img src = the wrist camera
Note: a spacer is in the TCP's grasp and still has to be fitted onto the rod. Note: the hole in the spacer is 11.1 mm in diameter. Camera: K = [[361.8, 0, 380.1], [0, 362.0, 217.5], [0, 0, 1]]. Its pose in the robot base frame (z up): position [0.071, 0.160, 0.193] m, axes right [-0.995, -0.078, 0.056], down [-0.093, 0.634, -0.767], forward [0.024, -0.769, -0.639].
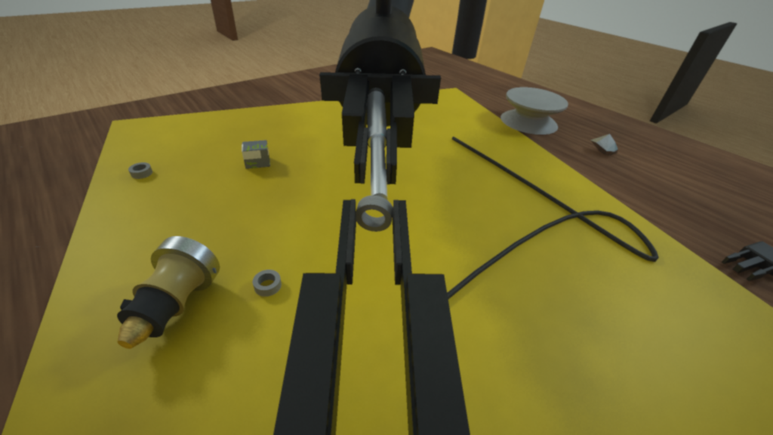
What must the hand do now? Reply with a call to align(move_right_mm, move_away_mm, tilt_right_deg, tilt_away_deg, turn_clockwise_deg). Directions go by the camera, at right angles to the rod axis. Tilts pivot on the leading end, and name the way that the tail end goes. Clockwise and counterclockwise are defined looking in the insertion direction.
align(2.0, 0.9, 9, 0, 0)
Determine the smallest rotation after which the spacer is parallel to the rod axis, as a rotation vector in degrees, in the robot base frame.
[1, 1, 9]
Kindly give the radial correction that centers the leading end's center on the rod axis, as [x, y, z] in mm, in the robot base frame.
[-2.1, -0.3, -0.7]
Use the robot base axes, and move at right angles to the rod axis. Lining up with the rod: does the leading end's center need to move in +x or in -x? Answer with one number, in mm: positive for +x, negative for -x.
-2.1
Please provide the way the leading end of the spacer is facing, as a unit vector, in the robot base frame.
[-0.06, -1.00, 0.07]
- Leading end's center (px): (375,208)
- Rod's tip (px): (379,199)
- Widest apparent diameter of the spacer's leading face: 36 px
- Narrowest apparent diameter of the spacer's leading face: 26 px
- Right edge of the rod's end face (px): (387,199)
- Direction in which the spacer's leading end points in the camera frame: [0.14, -0.68, 0.72]
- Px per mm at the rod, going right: 2.0
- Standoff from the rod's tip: 7.9 mm
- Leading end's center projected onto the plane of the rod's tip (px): (375,198)
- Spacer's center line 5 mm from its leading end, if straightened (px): (375,216)
